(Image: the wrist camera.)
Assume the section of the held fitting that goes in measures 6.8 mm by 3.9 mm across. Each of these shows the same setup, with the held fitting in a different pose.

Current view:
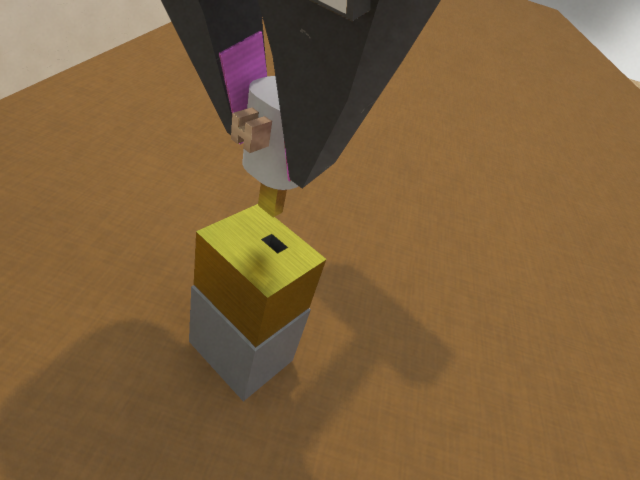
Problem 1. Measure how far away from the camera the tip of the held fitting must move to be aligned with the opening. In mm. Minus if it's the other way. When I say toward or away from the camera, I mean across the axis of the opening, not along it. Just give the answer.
-3
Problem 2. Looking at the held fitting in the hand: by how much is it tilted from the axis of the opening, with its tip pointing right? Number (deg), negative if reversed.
2

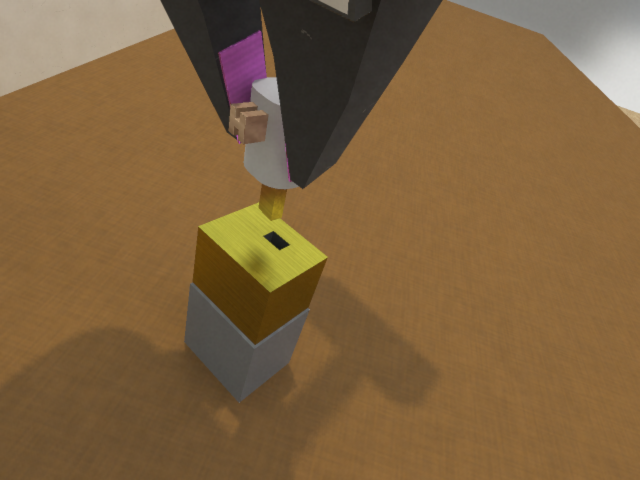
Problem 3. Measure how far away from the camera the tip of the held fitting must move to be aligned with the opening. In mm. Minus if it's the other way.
0
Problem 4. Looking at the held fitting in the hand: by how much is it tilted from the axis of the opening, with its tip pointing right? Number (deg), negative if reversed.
3

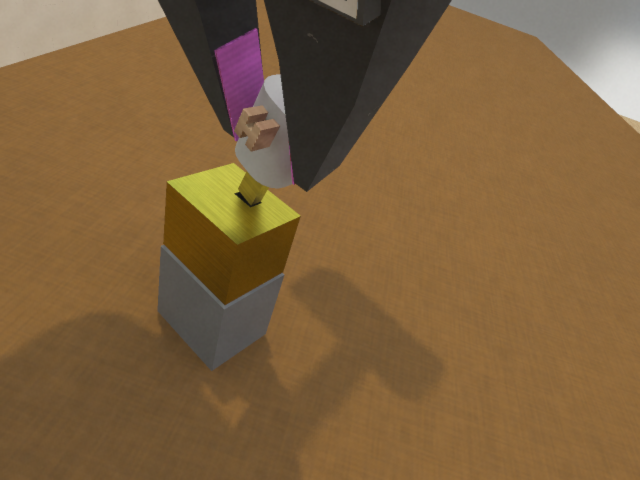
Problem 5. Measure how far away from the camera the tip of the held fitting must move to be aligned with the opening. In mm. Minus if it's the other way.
0
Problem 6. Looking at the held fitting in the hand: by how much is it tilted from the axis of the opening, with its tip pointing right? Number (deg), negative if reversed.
-11

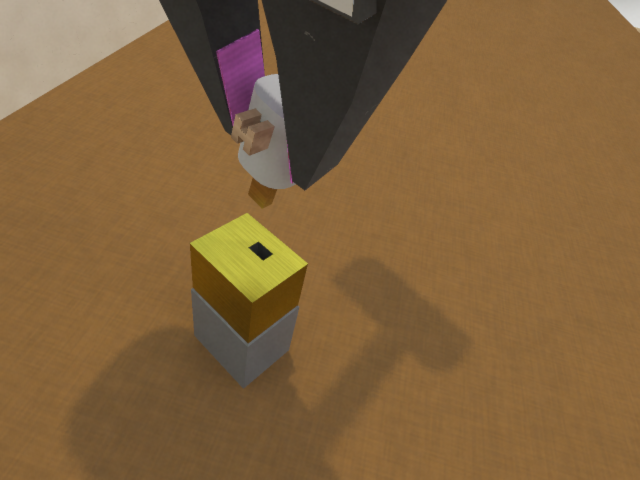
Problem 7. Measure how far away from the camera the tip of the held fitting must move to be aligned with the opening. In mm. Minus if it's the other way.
0
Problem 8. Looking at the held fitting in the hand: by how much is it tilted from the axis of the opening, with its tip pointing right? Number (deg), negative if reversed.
-9

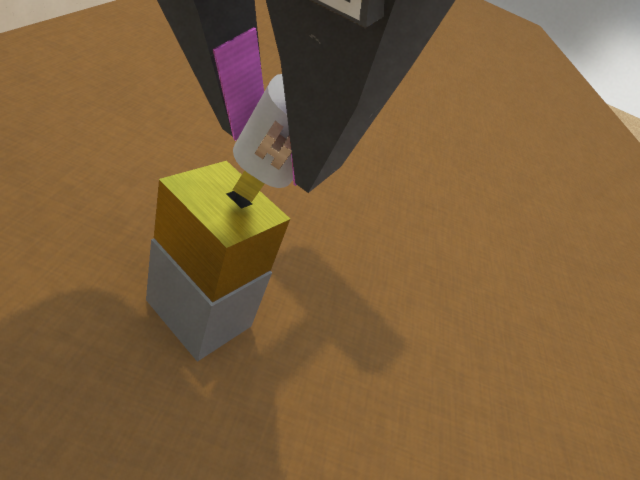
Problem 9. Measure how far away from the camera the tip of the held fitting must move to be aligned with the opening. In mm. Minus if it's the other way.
1
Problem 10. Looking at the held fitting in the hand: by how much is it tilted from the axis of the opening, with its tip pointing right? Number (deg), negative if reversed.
-13

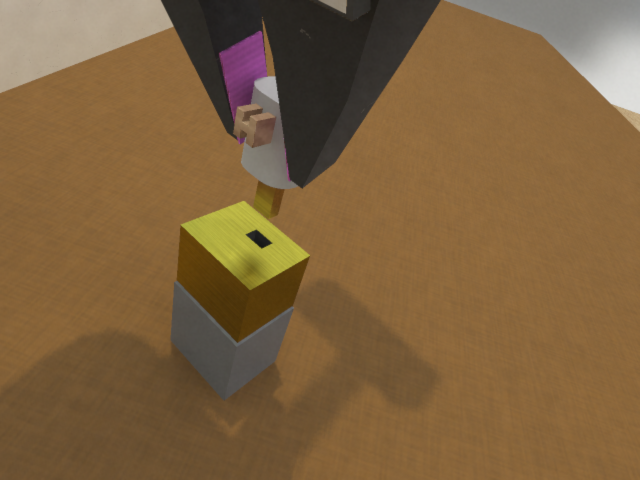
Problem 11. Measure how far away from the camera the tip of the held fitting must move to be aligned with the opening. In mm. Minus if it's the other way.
0
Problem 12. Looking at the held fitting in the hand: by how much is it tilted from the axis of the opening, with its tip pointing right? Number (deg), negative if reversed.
0

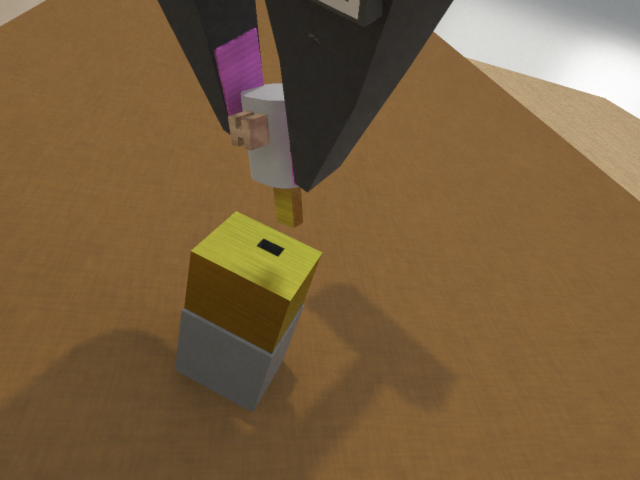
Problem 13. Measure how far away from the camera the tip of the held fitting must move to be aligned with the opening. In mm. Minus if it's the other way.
1
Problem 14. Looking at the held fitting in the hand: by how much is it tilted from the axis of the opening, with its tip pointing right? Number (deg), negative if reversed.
18

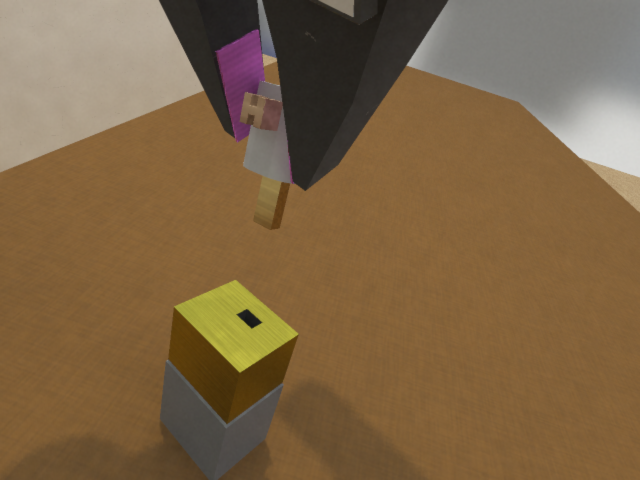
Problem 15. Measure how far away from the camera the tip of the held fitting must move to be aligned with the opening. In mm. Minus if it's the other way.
0
